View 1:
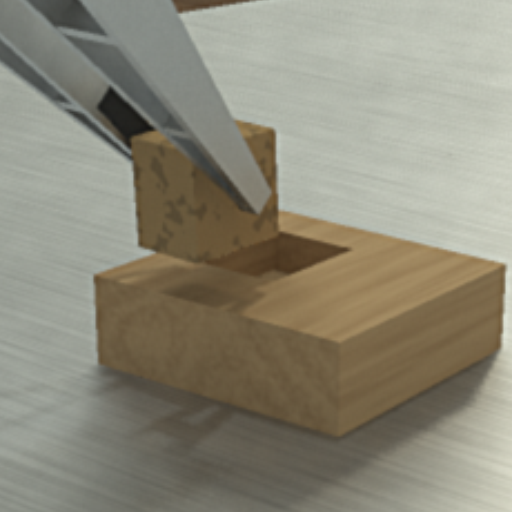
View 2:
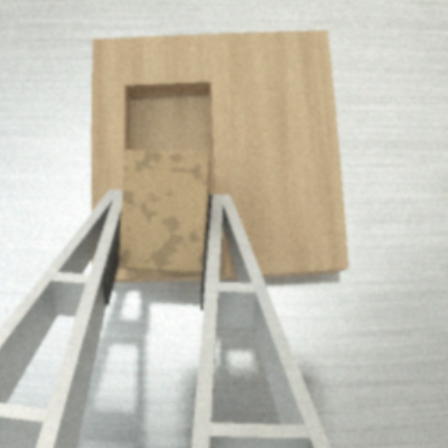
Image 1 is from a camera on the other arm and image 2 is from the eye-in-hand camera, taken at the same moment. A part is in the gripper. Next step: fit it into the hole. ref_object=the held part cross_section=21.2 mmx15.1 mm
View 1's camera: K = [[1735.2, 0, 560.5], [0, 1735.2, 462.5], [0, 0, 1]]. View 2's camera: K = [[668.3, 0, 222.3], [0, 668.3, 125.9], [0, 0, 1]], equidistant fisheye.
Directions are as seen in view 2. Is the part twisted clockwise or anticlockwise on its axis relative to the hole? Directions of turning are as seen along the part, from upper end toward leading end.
clockwise
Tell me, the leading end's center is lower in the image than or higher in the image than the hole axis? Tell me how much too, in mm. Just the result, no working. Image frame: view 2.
lower, 20.0 mm
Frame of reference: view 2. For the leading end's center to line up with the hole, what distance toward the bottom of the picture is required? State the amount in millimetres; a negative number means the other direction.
-20.0
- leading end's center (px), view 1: (209,241)
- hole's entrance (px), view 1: (273,254)
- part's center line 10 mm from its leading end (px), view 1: (206,189)
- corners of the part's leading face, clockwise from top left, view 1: (138,247), (220,220), (279,236), (198,265)
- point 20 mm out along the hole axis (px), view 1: (273,154)
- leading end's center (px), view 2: (172,222)
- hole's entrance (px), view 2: (169,137)
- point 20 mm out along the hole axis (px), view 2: (162,111)
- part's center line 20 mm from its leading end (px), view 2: (163,210)
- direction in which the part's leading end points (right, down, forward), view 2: [0.00, 0.24, 0.97]
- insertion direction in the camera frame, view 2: [-0.01, 0.27, 0.96]
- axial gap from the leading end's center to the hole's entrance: 7.6 mm
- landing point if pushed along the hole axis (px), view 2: (174,226)
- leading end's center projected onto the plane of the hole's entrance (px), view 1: (210,280)
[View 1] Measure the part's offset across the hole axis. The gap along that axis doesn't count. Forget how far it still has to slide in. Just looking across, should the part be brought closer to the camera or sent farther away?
farther away
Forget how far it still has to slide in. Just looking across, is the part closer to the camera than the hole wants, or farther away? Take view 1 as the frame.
closer
